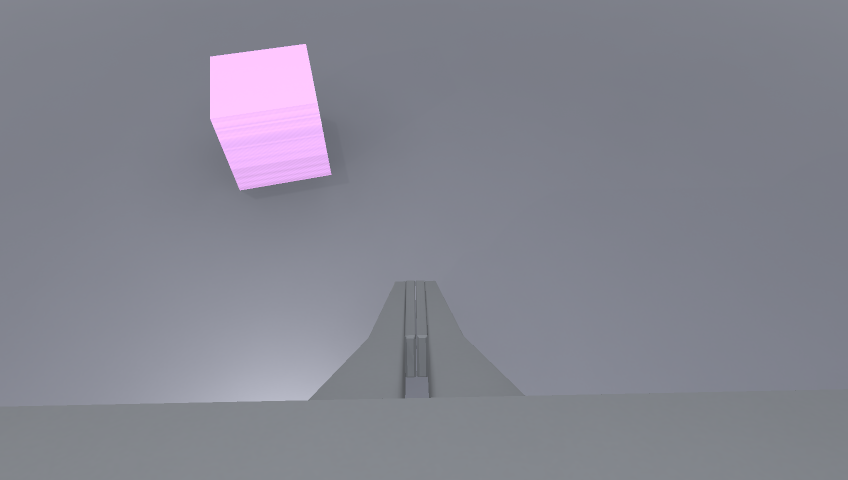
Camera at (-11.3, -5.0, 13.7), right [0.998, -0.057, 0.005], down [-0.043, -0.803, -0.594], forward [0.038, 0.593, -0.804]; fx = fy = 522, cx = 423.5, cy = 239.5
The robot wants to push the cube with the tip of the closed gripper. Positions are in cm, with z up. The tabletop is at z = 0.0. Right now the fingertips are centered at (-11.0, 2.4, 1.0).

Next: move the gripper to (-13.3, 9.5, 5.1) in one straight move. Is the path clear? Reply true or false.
true
